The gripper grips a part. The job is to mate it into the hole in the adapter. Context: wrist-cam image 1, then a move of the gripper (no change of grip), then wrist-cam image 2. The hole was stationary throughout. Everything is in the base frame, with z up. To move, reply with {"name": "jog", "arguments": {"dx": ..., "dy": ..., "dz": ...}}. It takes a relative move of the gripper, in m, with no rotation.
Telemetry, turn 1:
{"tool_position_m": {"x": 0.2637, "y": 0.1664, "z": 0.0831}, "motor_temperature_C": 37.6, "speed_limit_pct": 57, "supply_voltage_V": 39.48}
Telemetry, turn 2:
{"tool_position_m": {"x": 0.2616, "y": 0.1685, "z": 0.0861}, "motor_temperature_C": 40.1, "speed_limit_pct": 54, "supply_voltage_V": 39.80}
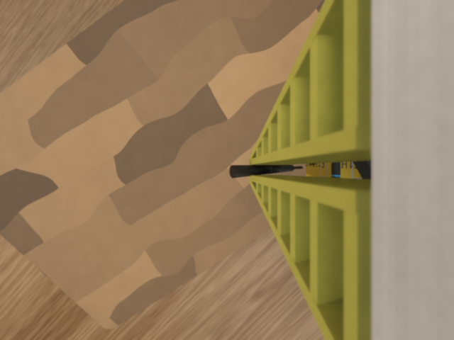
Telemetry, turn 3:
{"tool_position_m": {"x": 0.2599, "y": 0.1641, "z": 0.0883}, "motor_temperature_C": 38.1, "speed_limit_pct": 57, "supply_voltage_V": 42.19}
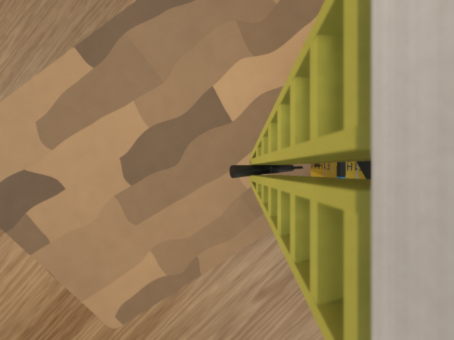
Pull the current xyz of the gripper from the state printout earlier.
{"x": 0.2599, "y": 0.1641, "z": 0.0883}
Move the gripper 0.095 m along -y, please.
{"name": "jog", "arguments": {"dx": 0.0000, "dy": -0.0950, "dz": 0.0000}}
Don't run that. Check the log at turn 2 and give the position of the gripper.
{"x": 0.2616, "y": 0.1685, "z": 0.0861}
